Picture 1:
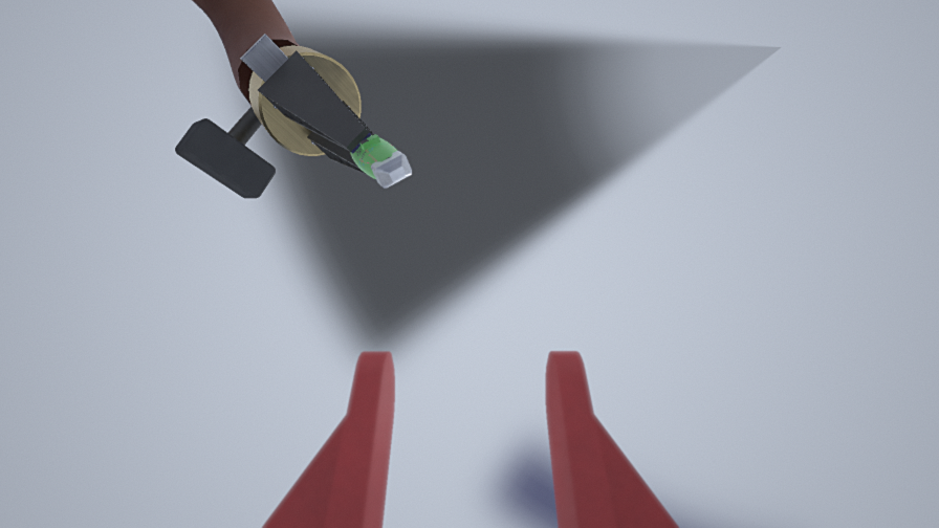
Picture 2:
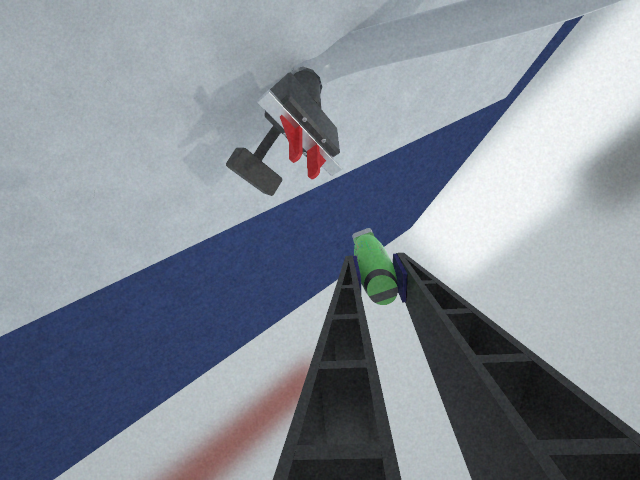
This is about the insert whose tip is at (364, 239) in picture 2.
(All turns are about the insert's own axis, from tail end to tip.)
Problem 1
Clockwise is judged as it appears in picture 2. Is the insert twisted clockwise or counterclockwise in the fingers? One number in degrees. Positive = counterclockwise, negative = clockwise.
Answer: 18
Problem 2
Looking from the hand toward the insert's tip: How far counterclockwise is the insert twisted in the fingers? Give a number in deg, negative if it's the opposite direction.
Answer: 18
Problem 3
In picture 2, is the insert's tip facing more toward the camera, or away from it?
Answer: Away
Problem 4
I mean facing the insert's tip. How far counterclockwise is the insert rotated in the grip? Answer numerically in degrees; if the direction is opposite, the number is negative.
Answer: -18
